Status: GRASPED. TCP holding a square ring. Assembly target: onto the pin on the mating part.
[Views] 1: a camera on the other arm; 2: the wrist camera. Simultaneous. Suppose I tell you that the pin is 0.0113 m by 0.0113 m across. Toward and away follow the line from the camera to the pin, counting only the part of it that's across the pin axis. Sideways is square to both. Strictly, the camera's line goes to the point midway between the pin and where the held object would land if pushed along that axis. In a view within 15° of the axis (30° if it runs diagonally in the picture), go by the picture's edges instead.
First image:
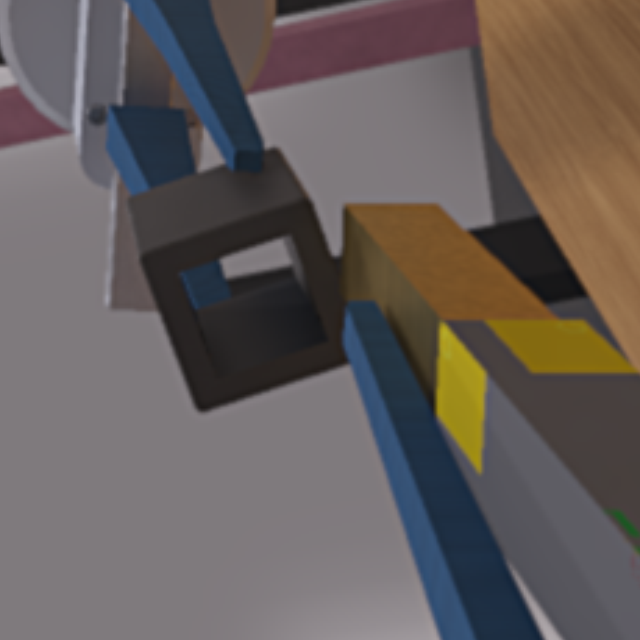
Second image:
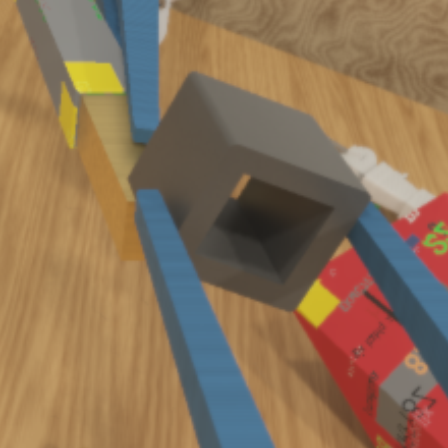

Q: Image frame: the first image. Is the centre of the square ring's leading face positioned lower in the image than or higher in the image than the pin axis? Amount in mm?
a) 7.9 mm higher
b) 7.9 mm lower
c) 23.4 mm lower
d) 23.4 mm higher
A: b
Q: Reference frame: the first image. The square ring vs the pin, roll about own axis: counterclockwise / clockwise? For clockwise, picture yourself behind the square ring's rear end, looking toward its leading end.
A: clockwise
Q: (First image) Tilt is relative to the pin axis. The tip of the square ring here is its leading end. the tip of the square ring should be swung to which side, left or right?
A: right
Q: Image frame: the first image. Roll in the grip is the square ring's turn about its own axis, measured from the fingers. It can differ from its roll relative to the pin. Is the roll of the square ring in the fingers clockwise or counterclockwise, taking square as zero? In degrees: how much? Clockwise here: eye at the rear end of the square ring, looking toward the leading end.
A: clockwise, 23°
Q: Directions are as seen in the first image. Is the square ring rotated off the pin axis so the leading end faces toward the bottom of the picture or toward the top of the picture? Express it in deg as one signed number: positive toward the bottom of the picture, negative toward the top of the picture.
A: 1
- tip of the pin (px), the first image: [388, 247]
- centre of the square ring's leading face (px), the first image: [253, 307]
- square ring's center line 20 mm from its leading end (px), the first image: [228, 247]
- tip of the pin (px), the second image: [158, 231]
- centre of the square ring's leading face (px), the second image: [218, 149]
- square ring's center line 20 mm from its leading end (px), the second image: [262, 228]
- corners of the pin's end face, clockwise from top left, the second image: [127, 201], [196, 202], [188, 261], [120, 260]
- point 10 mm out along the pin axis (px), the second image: [176, 269]
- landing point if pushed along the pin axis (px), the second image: [217, 146]
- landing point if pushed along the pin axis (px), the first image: [254, 309]
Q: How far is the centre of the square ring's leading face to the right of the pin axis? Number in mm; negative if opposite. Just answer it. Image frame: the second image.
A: 14.9
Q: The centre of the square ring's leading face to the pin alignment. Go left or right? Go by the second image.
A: left
